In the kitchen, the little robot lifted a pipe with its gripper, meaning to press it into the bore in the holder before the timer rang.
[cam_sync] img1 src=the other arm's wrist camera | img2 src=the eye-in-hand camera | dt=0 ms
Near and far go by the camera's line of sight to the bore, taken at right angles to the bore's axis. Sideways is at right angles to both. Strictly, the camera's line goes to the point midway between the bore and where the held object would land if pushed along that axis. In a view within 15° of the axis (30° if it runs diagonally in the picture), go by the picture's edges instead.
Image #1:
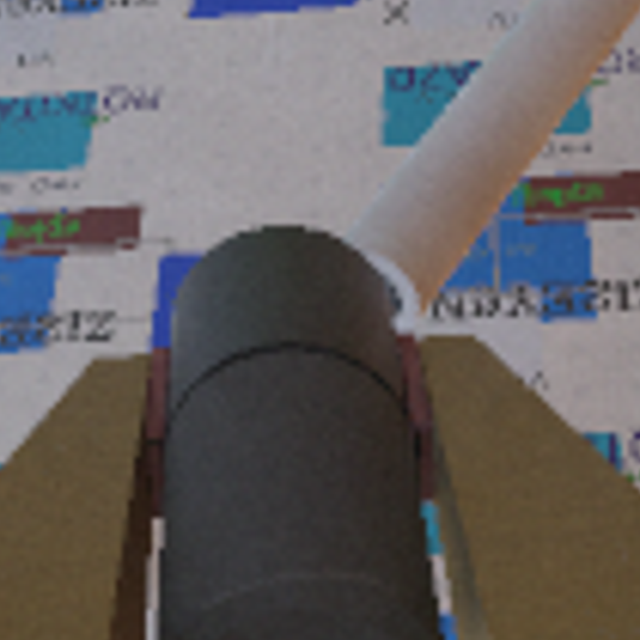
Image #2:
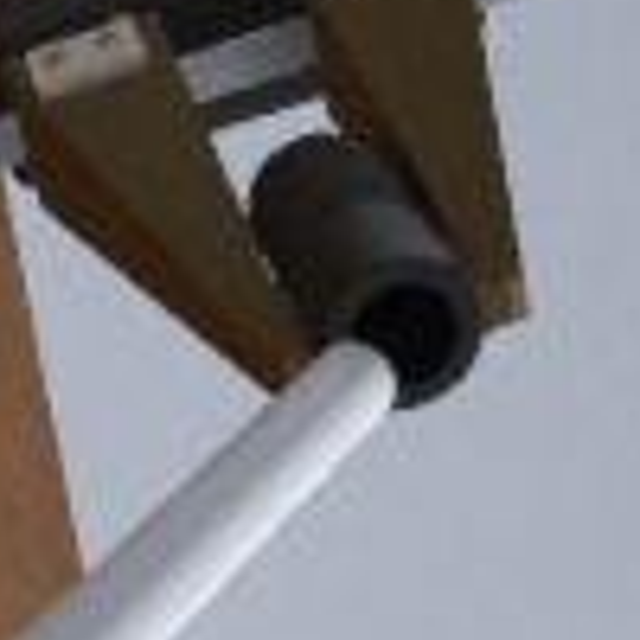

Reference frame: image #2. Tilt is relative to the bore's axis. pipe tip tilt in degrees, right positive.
25
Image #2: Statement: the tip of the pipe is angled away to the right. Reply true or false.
true
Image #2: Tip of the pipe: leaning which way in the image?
Right
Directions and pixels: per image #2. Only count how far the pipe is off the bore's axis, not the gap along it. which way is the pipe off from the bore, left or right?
left
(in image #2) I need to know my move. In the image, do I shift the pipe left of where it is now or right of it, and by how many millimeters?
Right of it, 8 mm
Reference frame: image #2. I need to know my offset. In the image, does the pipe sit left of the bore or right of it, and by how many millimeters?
Left of it, 8 mm
